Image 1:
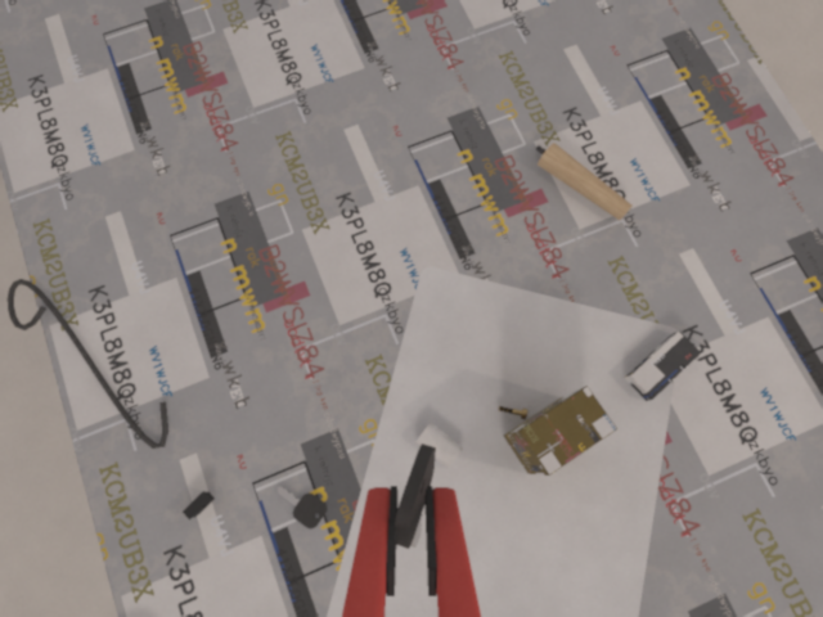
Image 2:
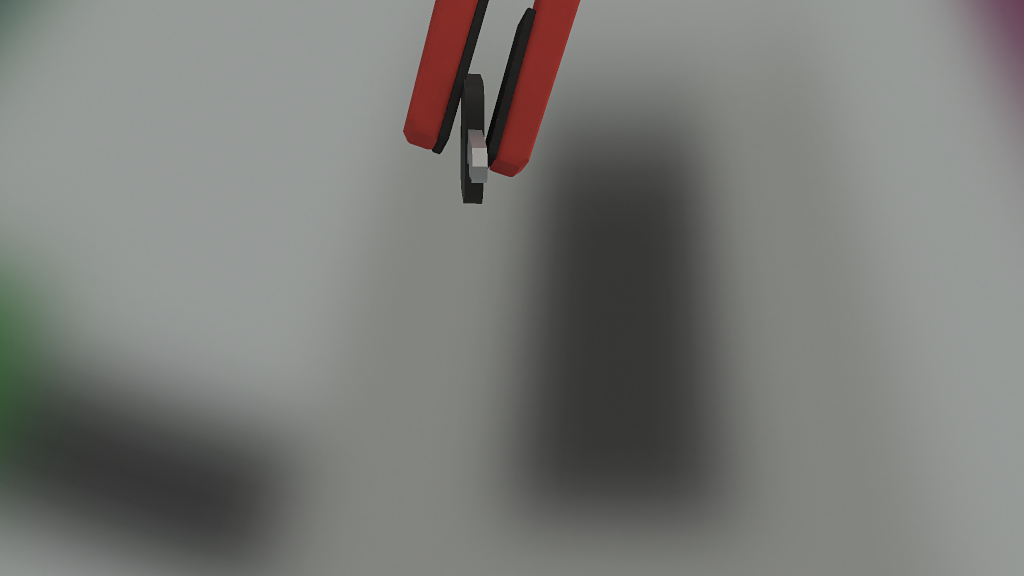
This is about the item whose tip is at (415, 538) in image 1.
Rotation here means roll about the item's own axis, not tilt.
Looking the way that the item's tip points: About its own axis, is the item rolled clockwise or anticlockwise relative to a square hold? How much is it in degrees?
18 degrees clockwise

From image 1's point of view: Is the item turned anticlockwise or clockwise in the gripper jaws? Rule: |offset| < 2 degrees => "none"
clockwise

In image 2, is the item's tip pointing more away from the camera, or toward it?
toward
